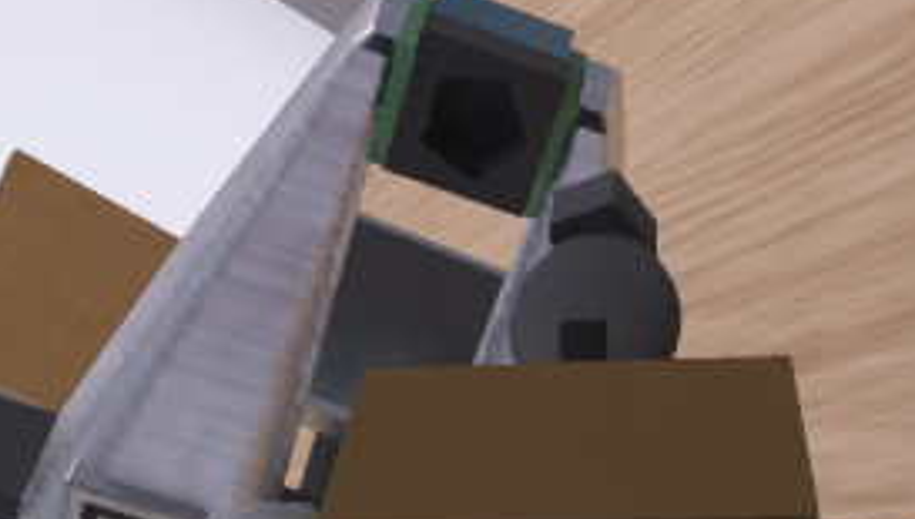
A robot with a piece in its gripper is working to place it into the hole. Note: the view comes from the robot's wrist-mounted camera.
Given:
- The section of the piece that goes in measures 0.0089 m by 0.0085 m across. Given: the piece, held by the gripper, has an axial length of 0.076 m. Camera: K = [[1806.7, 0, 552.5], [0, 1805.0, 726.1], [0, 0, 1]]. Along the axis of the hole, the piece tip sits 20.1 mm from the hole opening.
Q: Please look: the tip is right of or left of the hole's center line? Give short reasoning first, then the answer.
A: Tip at (600, 220), hole at (474, 125)
Gap along the axis ≈ 20.1 mm
Pushed straight in, it lands at (600, 157)
Its miss has a component of 126.5 px right
Scale that way ≈ 10.72 px/mm
Offset = 126.5 / 10.72 = 11.8 mm
Answer: Right
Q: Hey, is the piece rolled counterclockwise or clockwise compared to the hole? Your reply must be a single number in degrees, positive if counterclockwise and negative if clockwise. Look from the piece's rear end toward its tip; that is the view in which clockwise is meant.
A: 22
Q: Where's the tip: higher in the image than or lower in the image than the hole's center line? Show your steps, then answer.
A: Tip at (600, 220), hole at (474, 125)
Gap along the axis ≈ 20.1 mm
Pushed straight in, it lands at (600, 157)
Its miss has a component of 30.9 px down in the image
Scale that way ≈ 10.93 px/mm
Offset = 30.9 / 10.93 = 2.8 mm
Answer: Lower
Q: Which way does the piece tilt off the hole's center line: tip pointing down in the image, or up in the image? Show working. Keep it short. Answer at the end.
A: Tip at (600, 220)
50 mm back along its center line: (587, 488)
If it were straight, that would be at (598, 460)
The difference has a component of 27.7 px down in the image
At about 15.1 px/mm, that's 27.7 / 15.1 = 1.8 mm
Its rear end leans asin(1.8 / 50) = 2° that way, so its tip points up in the image
Answer: Up
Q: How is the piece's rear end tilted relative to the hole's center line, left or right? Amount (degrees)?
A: Left, 1 deg
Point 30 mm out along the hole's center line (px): (450, 220)
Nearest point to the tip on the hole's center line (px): (459, 185)
